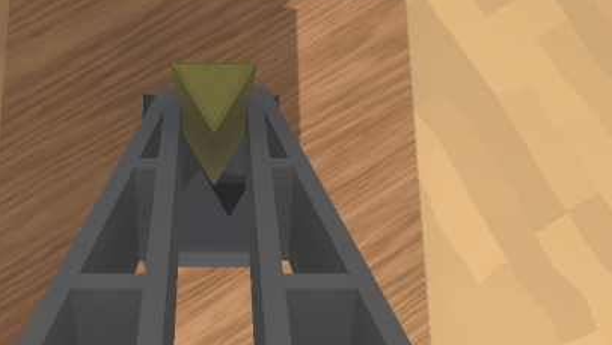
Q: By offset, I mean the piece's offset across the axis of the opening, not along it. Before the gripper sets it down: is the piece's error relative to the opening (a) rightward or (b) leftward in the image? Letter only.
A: b
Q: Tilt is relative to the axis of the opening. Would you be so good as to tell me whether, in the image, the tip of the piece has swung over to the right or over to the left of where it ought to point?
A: It has swung 2° over to the right.
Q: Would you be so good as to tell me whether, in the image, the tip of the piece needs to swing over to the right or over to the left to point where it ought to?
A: It needs to swing 2° over to the left.
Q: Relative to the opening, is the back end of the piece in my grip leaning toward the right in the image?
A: No
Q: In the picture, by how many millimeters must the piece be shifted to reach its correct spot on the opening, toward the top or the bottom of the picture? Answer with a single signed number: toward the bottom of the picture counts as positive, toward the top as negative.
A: -2 mm
